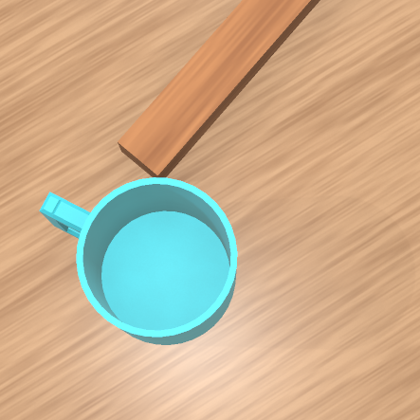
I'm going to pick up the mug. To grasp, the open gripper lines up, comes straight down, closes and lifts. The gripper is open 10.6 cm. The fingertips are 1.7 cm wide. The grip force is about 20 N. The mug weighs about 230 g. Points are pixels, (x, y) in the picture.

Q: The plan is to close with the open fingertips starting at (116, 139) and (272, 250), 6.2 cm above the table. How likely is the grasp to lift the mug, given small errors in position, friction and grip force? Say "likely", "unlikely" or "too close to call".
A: unlikely
